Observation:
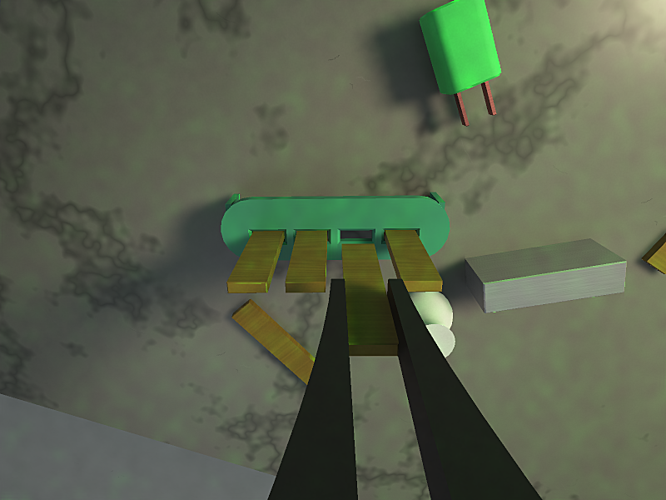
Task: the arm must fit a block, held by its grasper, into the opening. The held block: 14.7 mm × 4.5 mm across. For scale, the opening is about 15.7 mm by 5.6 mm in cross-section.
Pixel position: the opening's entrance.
(356, 236)
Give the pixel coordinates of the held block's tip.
(357, 247)
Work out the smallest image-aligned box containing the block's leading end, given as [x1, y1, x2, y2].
[342, 244, 373, 251]
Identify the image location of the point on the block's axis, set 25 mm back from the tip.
(361, 270)
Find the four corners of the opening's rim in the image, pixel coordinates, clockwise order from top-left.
(339, 231), (372, 231), (372, 241), (339, 242)
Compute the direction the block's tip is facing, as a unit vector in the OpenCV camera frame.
[0.00, -0.37, 0.93]
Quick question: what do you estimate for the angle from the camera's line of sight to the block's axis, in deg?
22
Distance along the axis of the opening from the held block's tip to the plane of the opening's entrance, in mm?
12.7 mm
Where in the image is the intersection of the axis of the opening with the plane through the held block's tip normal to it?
(357, 246)
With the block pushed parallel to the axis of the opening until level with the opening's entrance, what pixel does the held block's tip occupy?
(356, 238)
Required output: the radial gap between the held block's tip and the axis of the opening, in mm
0.8
